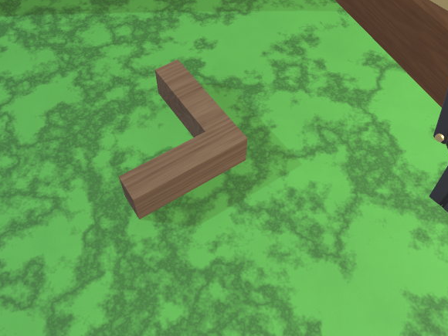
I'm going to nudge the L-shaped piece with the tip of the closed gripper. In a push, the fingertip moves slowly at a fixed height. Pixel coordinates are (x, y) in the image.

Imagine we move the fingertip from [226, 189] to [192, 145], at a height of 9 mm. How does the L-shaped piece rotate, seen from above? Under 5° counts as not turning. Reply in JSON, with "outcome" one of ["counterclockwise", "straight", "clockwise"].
{"outcome": "straight"}

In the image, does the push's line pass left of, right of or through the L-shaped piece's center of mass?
Through it

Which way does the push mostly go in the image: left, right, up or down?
up
